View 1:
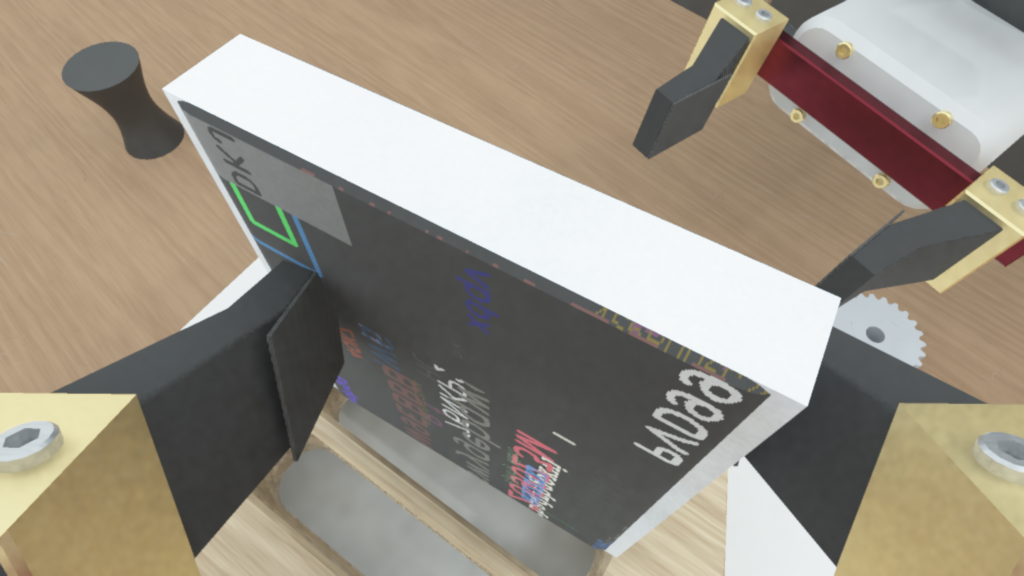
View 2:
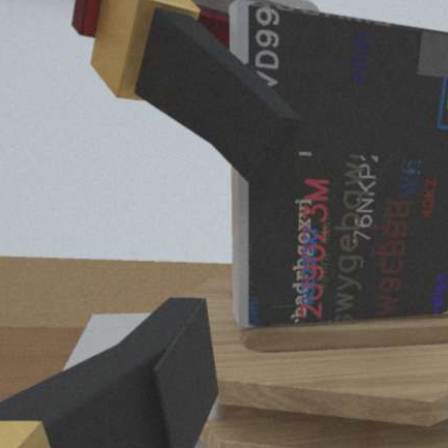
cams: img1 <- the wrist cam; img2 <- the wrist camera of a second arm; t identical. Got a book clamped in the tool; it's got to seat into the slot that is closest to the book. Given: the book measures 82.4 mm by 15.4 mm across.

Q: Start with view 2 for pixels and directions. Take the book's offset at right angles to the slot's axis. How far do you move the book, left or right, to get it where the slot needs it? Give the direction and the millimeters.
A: 1.2 mm right
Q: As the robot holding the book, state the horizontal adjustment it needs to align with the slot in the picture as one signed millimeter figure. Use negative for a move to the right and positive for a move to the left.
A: -1.2 mm
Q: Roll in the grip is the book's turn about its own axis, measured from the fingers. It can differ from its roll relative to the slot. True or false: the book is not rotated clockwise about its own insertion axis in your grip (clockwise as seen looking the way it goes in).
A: False
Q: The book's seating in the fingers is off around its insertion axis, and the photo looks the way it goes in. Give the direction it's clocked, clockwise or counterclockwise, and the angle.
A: clockwise, 29.3°
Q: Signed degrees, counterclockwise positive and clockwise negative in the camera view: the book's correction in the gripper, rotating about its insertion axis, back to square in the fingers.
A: 29.3°
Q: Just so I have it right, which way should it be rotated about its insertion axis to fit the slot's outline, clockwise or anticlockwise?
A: Clockwise
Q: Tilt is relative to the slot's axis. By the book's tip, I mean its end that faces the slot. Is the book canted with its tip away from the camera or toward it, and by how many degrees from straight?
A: Tip away from the camera, 3.5°
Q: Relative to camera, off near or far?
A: Near
